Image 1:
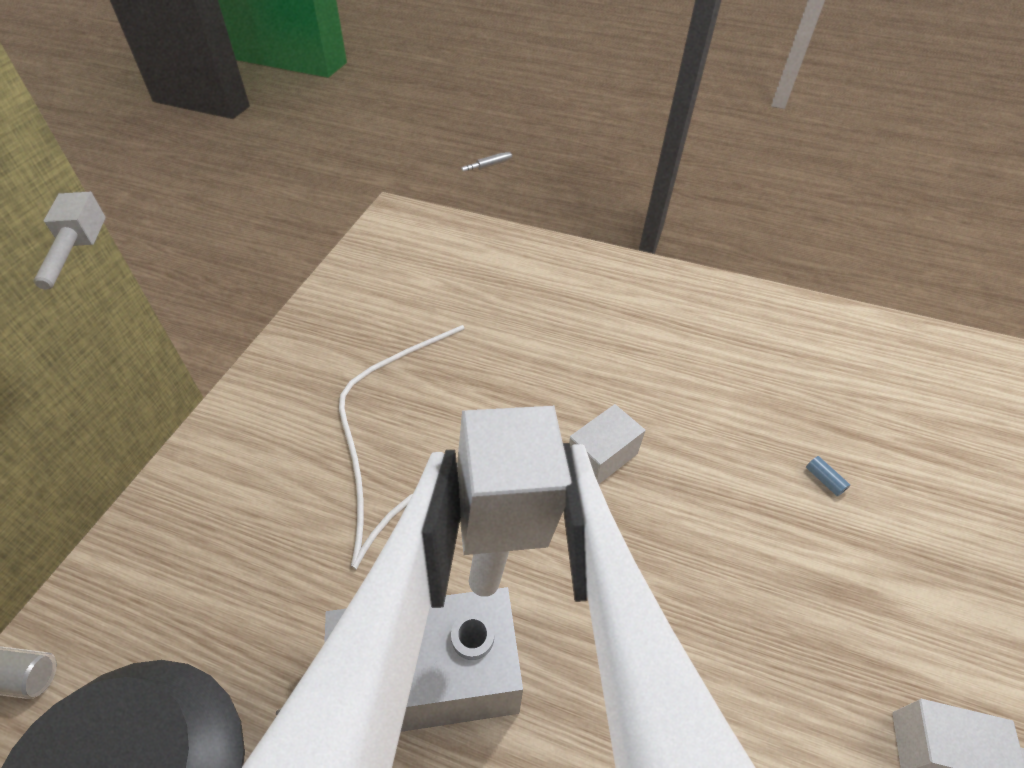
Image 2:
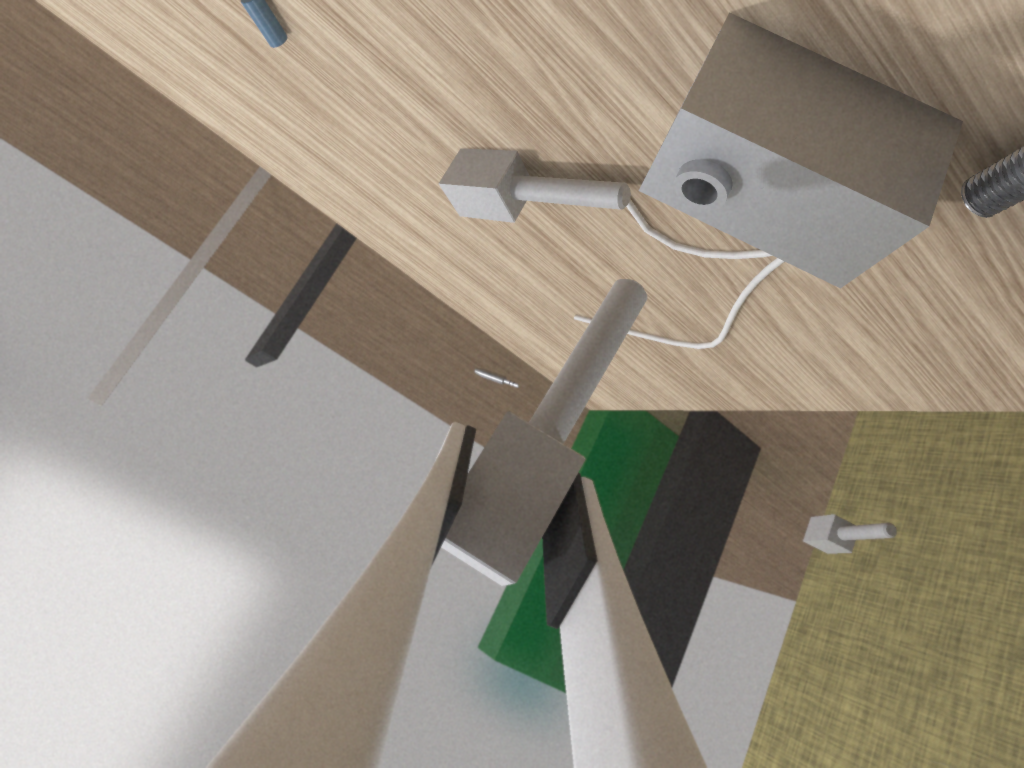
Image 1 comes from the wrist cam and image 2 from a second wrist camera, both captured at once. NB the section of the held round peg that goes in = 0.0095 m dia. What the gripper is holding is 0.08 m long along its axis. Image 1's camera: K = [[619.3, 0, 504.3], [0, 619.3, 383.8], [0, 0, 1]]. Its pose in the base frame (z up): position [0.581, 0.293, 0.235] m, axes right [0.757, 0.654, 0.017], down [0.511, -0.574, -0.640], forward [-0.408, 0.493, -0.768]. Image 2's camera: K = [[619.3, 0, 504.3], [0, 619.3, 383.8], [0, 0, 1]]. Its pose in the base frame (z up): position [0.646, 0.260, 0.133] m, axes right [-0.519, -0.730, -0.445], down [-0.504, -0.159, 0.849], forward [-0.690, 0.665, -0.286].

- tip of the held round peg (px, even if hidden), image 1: (483, 582)
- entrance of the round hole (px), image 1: (472, 633)
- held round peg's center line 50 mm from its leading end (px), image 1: (500, 511)
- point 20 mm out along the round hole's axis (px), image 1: (471, 612)
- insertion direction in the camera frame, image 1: [-0.02, 0.64, 0.77]
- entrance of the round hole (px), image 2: (699, 191)
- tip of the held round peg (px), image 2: (632, 288)
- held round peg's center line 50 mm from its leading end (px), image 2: (537, 446)
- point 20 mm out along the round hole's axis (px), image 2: (671, 250)
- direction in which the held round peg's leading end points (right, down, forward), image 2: [0.51, -0.79, 0.34]
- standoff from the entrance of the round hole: 32.4 mm
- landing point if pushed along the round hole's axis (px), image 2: (678, 193)
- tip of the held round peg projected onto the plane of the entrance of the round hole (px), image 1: (484, 619)
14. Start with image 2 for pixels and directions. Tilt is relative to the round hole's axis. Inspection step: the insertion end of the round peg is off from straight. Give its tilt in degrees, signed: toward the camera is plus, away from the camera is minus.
-4°
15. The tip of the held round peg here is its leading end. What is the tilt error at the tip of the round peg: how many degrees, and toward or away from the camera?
4° away from the camera
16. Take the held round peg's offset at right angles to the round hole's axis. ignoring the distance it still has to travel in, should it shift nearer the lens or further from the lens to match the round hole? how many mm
nearer the lens, 3.7 mm
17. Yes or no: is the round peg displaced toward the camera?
No
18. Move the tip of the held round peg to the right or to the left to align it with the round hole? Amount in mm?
right, 5.0 mm
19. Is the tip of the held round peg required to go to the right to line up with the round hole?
yes
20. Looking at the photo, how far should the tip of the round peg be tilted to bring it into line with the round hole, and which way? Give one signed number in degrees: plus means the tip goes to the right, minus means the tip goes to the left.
-4°
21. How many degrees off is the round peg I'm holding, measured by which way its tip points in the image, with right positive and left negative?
4°
